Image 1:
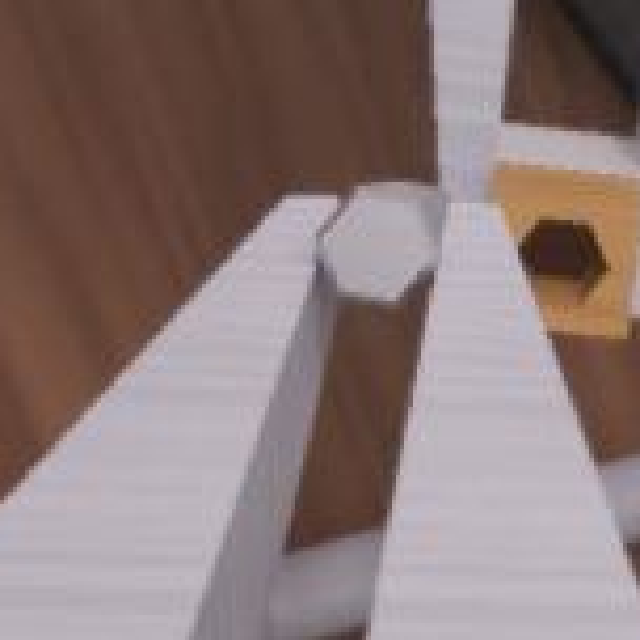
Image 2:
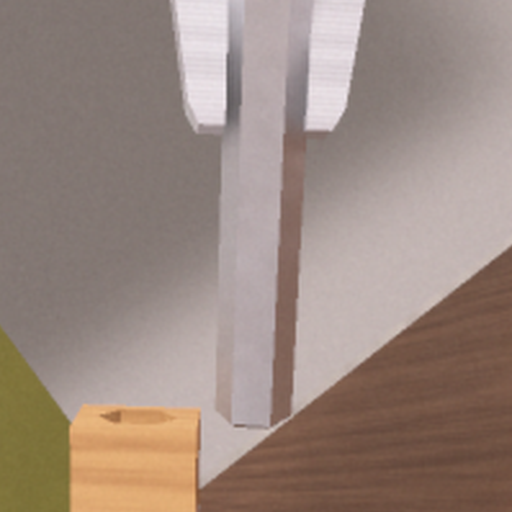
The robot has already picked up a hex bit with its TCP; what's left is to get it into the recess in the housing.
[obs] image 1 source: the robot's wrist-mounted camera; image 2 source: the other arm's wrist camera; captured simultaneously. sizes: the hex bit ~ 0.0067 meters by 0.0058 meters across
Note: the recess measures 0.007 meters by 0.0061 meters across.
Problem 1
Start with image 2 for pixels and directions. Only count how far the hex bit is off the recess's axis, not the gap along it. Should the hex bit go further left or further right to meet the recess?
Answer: left

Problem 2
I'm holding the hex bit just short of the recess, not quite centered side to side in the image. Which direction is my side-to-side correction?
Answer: Leftward.

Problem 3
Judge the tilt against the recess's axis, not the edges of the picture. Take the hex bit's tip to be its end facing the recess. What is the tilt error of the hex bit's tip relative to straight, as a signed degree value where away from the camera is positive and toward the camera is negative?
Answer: +11°

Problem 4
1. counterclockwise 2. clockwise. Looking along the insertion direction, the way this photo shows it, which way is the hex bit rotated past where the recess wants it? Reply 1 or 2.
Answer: 2

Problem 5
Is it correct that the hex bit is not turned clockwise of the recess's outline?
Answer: No

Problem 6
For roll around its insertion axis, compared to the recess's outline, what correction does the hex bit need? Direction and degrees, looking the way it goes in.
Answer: Counterclockwise 4°

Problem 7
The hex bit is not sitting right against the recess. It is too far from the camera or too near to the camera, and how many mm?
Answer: Too near to the camera, by 1.9 mm.
